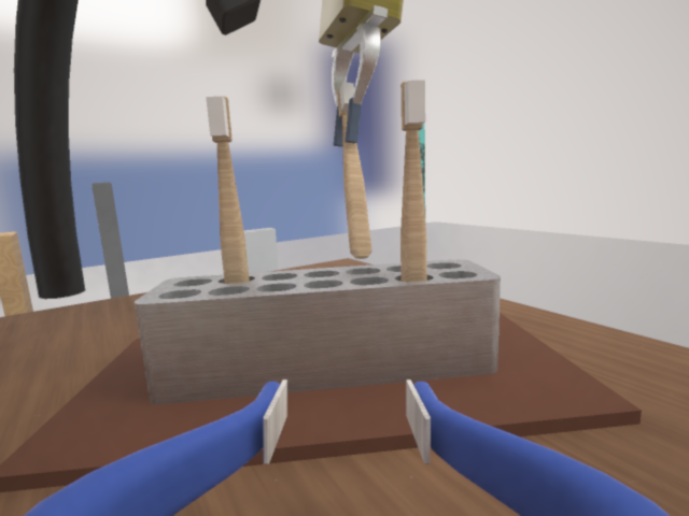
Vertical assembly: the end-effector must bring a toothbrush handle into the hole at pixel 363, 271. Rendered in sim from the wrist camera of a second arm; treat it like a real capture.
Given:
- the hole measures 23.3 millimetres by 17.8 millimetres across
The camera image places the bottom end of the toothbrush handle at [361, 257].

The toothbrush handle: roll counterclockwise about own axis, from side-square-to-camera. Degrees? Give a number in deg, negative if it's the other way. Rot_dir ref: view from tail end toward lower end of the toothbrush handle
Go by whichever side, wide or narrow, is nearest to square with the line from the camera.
19.8
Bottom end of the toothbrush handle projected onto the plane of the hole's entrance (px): [362, 267]

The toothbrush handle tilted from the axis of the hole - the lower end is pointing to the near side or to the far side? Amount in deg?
32.1° to the near side

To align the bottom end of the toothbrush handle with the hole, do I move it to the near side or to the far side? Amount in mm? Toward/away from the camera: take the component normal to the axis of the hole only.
Hard to tell from this view: probably between 15.0 mm to the near side and 1.0 mm to the near side. I'd look again from closer, or from another side.

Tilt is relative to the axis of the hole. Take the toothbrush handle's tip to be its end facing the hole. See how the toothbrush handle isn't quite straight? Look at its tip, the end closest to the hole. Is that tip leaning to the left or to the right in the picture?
Right

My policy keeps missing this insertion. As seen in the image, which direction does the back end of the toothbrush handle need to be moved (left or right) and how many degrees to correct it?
Right, 3.6 degrees
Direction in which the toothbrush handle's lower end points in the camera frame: [0.08, 0.93, -0.36]

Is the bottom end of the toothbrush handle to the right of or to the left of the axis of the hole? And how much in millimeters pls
0.6 mm left
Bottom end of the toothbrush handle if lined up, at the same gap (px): [362, 260]
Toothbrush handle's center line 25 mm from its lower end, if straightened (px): [360, 220]
